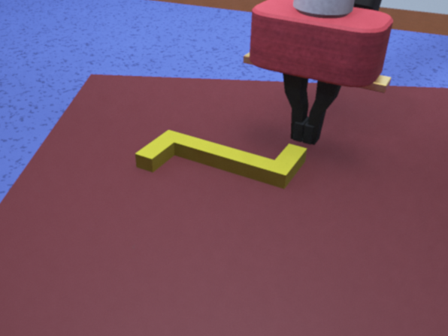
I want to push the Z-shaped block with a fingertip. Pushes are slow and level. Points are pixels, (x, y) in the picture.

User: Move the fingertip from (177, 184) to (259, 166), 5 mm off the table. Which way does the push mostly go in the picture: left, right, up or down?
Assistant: right

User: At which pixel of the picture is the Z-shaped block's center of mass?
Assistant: (222, 157)

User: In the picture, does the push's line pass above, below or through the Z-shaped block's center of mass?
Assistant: Below it

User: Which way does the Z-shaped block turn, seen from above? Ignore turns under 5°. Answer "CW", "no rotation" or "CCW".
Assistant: CCW
